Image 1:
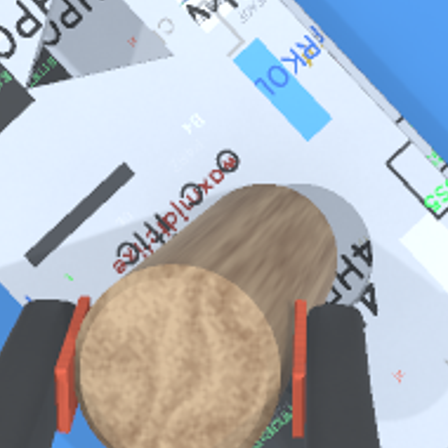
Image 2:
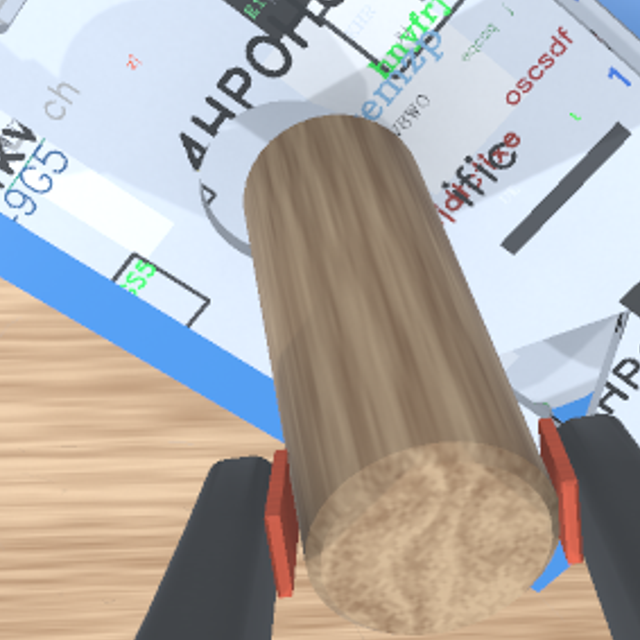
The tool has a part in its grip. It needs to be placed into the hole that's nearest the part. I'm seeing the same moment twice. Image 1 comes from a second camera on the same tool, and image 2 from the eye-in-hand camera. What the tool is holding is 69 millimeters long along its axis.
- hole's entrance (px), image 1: (300, 256)
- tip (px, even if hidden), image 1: (266, 255)
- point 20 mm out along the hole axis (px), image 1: (295, 285)
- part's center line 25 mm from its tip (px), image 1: (240, 288)
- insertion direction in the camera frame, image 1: [0.03, -0.01, 1.00]
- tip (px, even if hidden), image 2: (332, 195)
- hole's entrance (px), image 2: (290, 186)
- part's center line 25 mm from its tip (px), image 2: (361, 294)
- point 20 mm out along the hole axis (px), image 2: (293, 260)
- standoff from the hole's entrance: 2.8 mm
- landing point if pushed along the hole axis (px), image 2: (331, 185)
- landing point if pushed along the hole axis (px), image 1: (267, 251)
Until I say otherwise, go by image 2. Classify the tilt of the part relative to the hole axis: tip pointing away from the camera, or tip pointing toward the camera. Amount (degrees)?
toward, 1.3°
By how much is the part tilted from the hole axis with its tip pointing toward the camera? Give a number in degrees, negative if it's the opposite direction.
1.3
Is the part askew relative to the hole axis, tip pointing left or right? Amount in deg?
left, 5.1°
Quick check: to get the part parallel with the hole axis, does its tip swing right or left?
right
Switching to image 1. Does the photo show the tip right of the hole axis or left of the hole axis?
left
